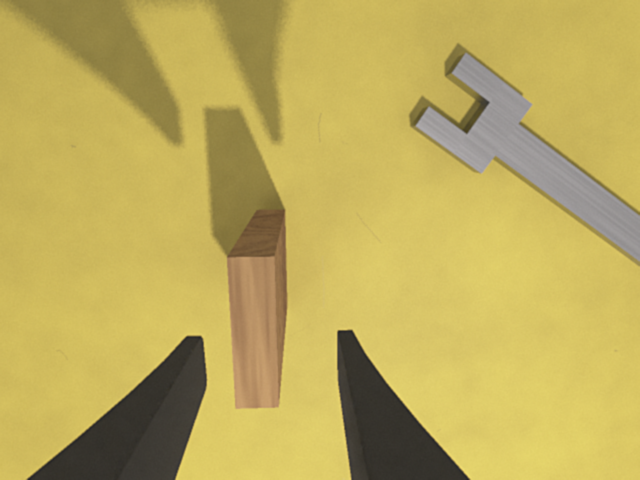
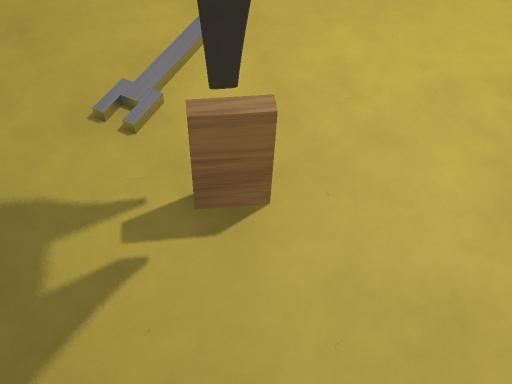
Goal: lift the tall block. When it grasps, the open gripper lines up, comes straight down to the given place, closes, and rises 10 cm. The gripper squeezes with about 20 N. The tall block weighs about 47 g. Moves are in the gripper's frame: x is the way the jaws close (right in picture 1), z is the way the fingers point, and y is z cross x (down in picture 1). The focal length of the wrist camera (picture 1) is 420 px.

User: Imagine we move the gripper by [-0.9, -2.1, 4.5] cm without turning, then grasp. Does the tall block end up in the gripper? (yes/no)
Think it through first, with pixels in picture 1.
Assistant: Open fingertips: [202, 244] and [301, 241]
Their height above the table: 7.3 cm
Way in: clear.
The fingers overlap it by 2.0 cm from their tips.
Width at the pads: 1.5 cm
Once gripped, the pads press on it head-on.
Weight: about 47 g
Center of mass: [265, 288], 2.5 cm horizontally from the middle of where it's gripped
The pads can hold that.
Answer: yes

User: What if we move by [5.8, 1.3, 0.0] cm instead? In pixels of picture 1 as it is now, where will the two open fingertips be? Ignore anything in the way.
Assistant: [415, 391] and [539, 386]

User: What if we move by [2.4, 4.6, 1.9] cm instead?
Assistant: [298, 449] and [401, 444]
